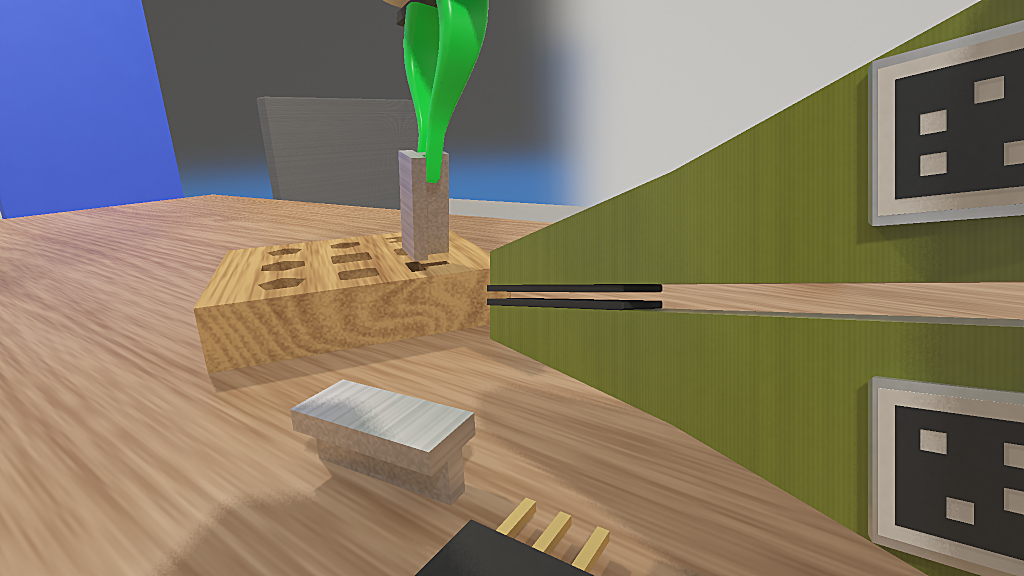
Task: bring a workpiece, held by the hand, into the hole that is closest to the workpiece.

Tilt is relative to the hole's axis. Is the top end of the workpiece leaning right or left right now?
Right

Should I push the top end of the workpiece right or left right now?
Left

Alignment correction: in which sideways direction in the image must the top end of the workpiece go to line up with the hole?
Left

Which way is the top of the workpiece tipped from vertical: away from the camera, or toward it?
toward

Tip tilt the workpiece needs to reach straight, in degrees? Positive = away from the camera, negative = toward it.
-8°

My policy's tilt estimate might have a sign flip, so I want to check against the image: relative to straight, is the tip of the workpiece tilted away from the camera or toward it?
The tip is tilted away from the camera.

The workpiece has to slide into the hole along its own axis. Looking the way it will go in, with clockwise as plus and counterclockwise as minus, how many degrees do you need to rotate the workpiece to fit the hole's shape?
+6°

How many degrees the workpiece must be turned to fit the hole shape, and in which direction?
6° clockwise
